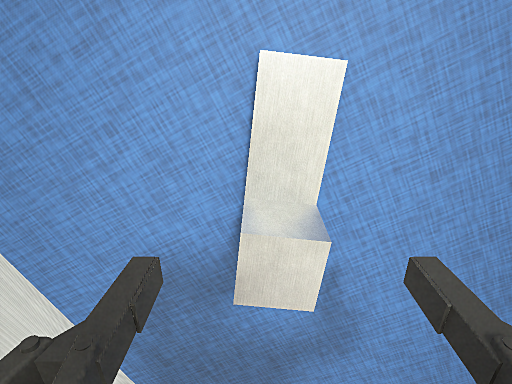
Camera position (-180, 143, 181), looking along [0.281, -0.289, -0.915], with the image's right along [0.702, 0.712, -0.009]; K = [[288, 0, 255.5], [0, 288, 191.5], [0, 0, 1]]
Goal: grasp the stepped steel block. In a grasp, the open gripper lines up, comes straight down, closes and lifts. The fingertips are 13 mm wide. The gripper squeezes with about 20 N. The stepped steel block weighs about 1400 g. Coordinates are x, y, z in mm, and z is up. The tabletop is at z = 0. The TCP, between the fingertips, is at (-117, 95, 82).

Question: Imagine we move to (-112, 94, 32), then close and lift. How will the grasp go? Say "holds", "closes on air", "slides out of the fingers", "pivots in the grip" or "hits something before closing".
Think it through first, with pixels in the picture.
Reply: Open fingertips: (193, 220) and (368, 219)
Their height above the table: 32 mm
Way in: clear.
The fingers overlap it by 25 mm from their tips.
Width at the pads: 47 mm
Once gripped, the pads press on it head-on.
Weight: about 1400 g
Center of mass: (280, 210), 3 mm horizontally from the middle of where it's gripped
The pads can hold that.
Answer: holds

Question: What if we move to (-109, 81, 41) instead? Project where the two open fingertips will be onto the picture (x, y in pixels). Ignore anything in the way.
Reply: (178, 245) and (357, 245)

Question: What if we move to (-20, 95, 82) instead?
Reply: (310, 377) and (510, 378)

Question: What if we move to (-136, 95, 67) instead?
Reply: (138, 221) and (365, 221)

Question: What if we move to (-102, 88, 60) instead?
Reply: (187, 265) and (387, 265)

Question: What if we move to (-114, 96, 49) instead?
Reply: (185, 230) and (380, 230)

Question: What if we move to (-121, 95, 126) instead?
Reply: (100, 363) and (470, 364)

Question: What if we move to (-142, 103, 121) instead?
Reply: (60, 292) and (447, 292)
